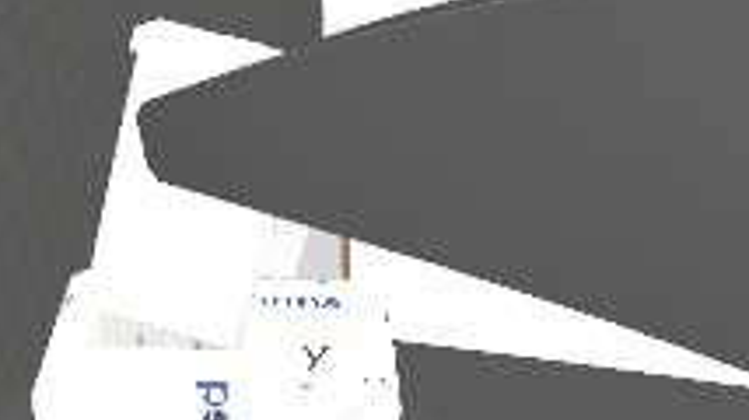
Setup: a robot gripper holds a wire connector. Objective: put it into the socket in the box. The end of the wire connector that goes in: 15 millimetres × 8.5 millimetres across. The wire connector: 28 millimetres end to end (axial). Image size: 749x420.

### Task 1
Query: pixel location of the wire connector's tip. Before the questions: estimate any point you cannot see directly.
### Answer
(167, 314)

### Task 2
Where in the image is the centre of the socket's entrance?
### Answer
(168, 324)

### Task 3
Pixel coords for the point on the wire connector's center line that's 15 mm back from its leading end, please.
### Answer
(201, 172)

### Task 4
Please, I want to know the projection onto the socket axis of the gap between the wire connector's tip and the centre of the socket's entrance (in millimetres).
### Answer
2

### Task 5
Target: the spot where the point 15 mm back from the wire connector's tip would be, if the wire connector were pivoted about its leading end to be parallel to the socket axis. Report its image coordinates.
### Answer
(165, 176)

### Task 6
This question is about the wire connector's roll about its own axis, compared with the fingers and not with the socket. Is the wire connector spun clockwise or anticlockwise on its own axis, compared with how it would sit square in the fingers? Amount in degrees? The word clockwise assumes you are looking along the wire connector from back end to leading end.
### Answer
27° anticlockwise

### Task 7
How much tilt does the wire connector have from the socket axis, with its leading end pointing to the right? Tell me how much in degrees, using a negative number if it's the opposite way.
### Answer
-13

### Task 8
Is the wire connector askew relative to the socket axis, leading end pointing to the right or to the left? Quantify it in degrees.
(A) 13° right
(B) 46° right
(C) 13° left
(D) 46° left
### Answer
C

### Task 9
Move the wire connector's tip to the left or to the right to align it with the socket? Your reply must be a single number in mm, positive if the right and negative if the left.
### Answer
0

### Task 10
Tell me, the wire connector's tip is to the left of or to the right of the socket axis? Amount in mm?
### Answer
0 mm

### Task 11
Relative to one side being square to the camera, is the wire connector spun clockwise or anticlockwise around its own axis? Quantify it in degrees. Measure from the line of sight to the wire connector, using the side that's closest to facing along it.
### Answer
9° clockwise

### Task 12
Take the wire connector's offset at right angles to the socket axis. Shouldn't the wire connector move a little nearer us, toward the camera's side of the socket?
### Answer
No

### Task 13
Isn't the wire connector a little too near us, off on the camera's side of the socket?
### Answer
Yes

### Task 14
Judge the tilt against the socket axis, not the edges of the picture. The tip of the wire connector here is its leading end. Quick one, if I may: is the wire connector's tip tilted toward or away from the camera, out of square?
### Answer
Toward
